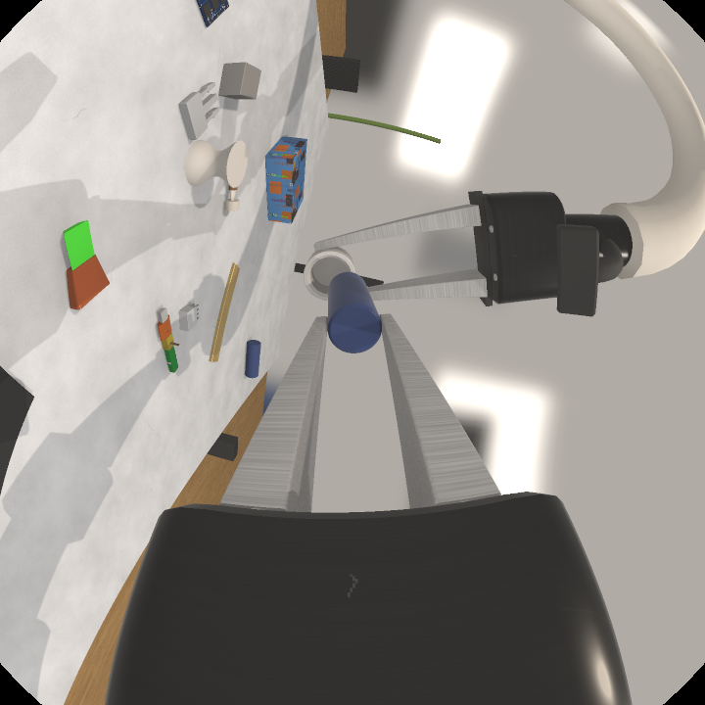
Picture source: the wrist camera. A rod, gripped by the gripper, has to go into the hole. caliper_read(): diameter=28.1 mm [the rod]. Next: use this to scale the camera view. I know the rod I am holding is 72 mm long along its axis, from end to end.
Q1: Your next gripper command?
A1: Tilt the rod's tail end 2 degrees left, pivoting on its tip. Move the rod 0.014 m left and 0.009 m towards the camera. Then guide it straight in.
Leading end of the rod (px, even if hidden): (347, 289)
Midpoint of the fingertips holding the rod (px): (353, 318)
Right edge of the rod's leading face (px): (364, 290)
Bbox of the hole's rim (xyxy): [309, 257, 348, 294]
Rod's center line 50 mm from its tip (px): (352, 314)
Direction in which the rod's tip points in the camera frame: [-0.07, -0.48, 0.87]
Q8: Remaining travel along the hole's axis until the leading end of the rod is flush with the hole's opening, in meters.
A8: Hard to tell at this size: probably 0.000 to 0.007 m. A closer look would settle it.
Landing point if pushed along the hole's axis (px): (347, 289)
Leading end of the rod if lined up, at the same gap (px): (329, 276)
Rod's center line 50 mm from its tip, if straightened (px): (348, 316)
